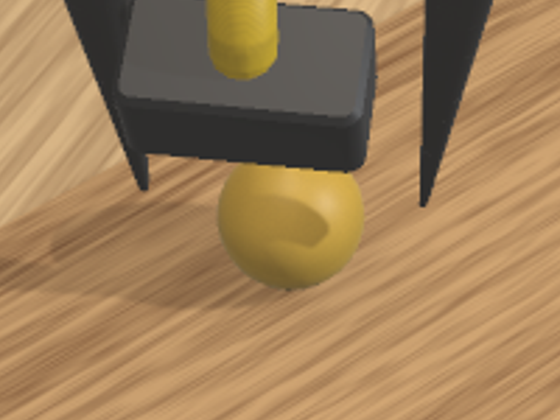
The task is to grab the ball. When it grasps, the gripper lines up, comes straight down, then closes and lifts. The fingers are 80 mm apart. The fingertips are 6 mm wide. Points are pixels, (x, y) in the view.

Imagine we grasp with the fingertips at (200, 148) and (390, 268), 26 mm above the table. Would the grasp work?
Yes.
